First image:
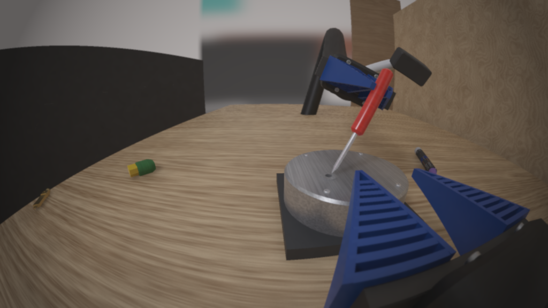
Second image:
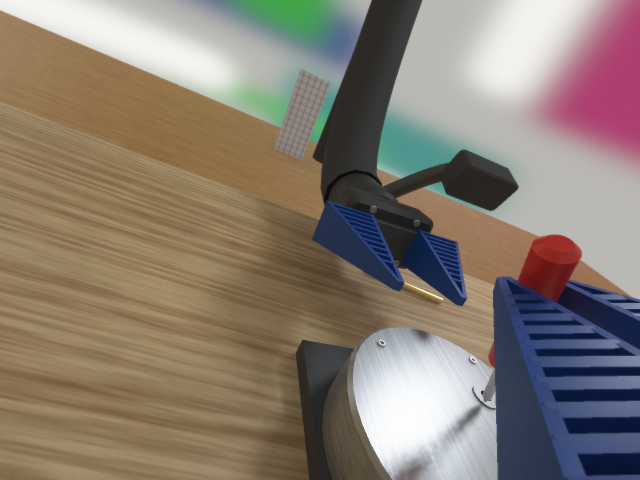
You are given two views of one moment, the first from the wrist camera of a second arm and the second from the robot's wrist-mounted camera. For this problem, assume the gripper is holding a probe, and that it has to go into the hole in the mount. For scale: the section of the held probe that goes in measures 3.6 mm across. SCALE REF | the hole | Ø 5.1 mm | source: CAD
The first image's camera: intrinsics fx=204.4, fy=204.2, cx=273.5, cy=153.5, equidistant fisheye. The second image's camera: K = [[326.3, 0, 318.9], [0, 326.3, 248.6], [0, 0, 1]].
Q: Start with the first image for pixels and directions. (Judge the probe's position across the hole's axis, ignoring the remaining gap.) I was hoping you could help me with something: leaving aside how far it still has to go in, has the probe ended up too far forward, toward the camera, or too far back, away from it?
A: back
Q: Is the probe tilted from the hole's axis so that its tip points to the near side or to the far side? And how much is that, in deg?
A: Near side, 21°
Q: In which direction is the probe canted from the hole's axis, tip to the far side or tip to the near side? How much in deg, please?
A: Near side, 21°
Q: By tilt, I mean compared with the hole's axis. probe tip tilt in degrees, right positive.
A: -26
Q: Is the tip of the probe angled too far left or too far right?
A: Too far left
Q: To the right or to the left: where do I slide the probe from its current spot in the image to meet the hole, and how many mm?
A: To the left, 2.2 mm
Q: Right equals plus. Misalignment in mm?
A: 2.2 mm
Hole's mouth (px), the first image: [328, 175]
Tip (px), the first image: [331, 173]
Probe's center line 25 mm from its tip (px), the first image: [349, 143]
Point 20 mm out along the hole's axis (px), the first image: [331, 148]
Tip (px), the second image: [484, 401]
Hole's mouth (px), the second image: [486, 395]
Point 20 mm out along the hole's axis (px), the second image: [515, 366]
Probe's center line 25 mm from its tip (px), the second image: [497, 374]
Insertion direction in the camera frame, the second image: [-0.38, 0.81, 0.45]
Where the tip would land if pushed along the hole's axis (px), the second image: [484, 401]
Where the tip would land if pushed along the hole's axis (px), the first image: [331, 173]
